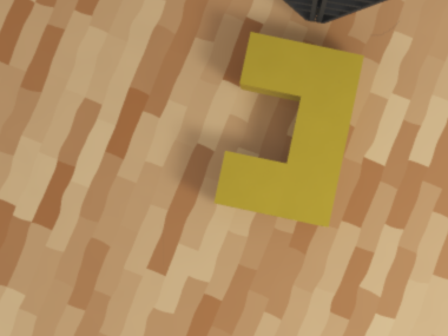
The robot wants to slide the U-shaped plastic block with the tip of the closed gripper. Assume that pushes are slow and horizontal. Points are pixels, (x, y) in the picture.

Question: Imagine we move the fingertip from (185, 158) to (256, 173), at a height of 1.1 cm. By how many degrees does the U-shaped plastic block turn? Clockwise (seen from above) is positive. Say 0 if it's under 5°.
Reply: -17
